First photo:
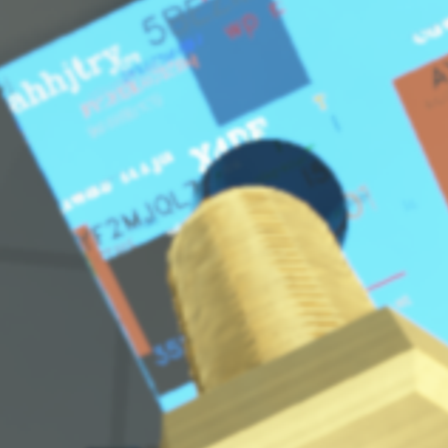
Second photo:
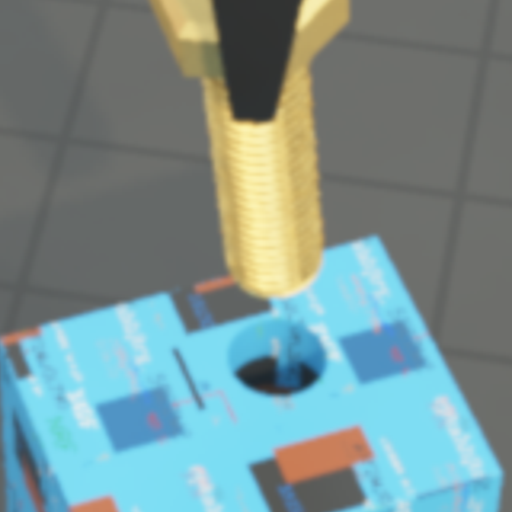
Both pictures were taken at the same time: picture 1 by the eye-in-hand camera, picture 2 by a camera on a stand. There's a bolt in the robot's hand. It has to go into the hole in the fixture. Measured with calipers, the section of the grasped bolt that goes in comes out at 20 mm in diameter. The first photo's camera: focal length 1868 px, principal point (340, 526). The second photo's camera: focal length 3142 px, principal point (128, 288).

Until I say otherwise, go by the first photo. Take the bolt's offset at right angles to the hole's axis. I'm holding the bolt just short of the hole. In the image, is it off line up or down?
down

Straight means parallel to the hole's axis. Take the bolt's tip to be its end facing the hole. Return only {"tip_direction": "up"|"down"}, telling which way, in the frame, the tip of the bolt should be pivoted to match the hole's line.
{"tip_direction": "down"}

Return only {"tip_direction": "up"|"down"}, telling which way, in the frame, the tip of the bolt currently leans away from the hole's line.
{"tip_direction": "up"}

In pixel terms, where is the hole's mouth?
(269, 218)

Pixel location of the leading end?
(252, 268)

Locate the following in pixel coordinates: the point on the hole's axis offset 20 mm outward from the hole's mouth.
(260, 242)

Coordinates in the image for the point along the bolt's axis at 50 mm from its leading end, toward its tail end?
(306, 400)

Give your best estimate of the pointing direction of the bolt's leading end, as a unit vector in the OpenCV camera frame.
[-0.14, -0.37, 0.92]

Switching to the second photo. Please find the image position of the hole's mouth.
(277, 357)

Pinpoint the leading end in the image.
(275, 258)

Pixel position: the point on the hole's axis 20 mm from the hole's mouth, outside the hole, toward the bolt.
(280, 295)

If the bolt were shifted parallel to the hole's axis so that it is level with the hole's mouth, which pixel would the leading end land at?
(271, 355)

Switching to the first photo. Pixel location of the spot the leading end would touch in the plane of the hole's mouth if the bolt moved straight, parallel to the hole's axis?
(265, 228)
